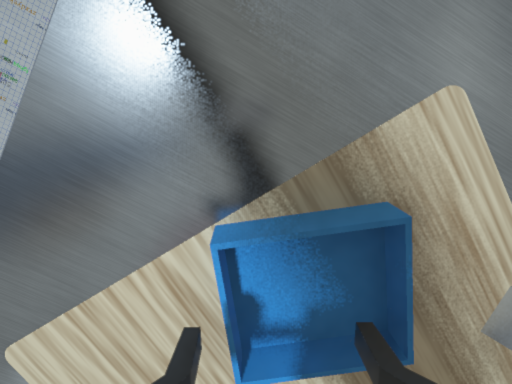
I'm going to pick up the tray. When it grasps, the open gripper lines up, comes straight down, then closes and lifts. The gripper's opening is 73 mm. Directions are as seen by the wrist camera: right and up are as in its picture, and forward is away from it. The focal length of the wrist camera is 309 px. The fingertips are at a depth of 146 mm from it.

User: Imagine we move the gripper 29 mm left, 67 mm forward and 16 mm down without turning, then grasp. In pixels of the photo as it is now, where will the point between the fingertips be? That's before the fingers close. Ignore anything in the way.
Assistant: (229, 313)

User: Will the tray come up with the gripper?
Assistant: Yes.

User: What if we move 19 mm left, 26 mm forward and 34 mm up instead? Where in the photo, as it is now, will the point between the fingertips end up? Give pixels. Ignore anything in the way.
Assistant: (240, 252)

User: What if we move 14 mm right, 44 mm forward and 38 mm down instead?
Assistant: (295, 363)

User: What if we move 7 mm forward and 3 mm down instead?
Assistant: (277, 334)

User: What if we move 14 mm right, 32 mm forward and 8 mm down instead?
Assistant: (299, 322)
